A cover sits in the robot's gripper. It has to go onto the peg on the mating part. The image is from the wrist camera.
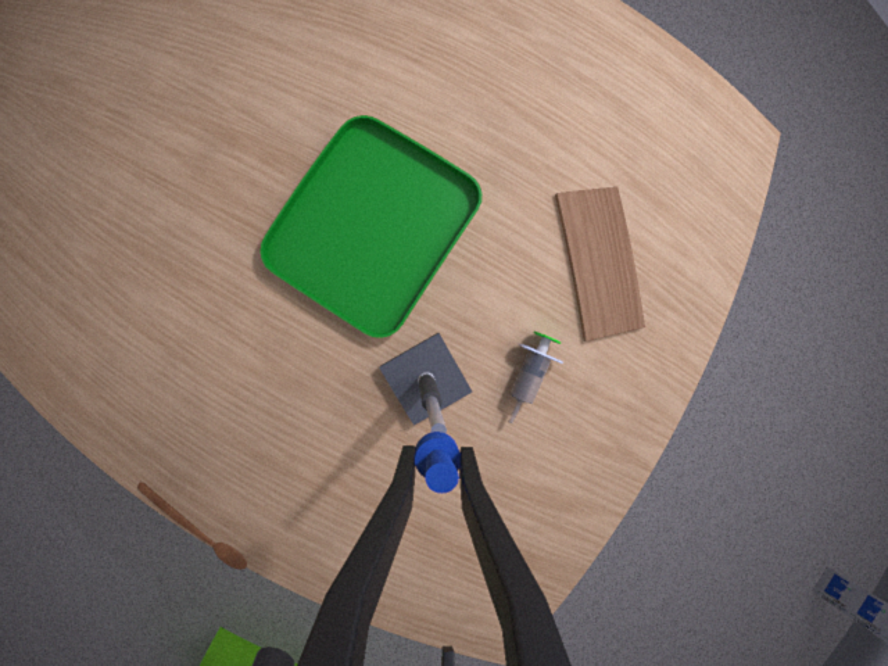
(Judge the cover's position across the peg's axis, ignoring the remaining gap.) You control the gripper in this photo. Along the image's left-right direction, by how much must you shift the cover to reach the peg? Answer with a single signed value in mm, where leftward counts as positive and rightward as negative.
-3.3 mm
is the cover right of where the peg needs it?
no
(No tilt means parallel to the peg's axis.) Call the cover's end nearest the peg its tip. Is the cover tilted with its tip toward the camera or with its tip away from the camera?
It's tilted 3° with its tip away from the camera.
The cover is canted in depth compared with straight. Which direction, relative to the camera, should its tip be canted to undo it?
Toward the camera
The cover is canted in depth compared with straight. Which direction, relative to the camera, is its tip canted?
Away from the camera
